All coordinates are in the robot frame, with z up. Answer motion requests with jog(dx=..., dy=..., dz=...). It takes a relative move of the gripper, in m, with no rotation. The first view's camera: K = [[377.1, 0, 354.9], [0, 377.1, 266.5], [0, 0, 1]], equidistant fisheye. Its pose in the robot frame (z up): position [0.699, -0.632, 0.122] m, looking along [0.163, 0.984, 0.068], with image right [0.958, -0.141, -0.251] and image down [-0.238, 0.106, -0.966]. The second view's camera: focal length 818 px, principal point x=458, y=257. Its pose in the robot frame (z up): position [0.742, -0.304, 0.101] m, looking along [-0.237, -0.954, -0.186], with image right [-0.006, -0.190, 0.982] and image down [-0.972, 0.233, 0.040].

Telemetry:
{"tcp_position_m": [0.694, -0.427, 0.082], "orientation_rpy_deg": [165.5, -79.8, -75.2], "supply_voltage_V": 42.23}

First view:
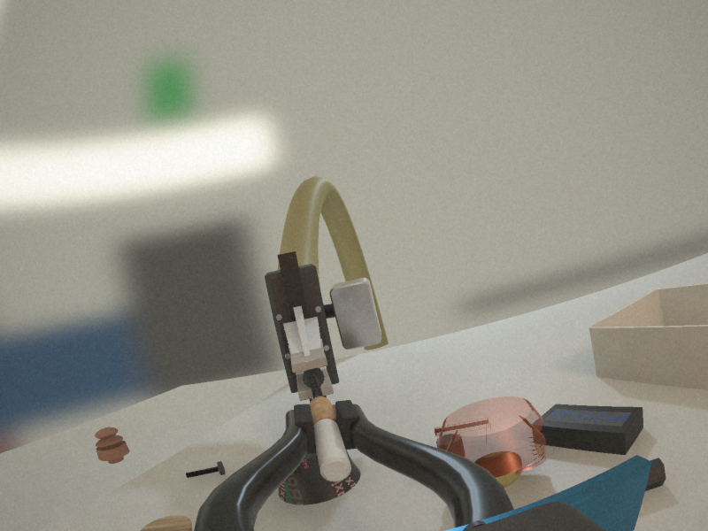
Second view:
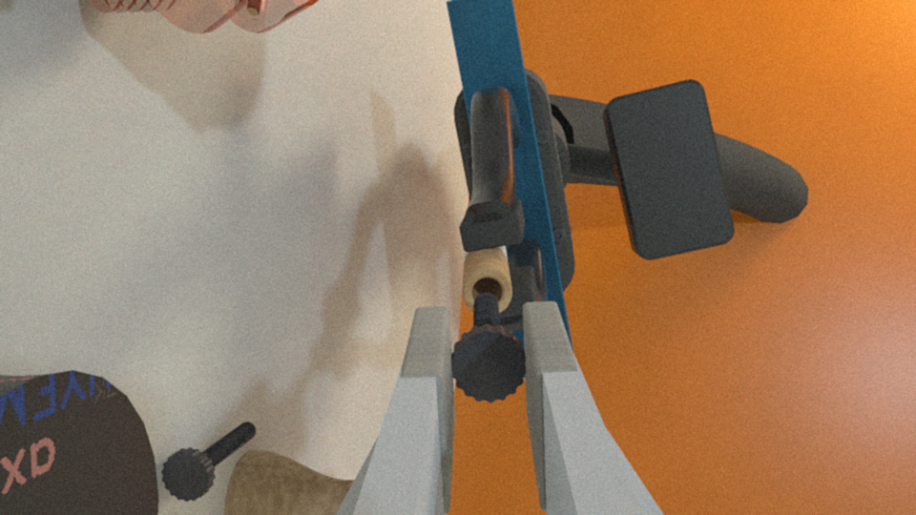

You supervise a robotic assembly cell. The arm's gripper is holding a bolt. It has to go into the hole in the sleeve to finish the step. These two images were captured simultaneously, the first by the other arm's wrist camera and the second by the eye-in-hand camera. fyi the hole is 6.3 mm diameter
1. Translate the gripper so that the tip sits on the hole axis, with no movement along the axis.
jog(dx=0.000, dy=0.000, dz=0.000)
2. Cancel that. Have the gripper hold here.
jog(dx=0.000, dy=0.000, dz=0.000)
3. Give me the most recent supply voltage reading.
42.23 V
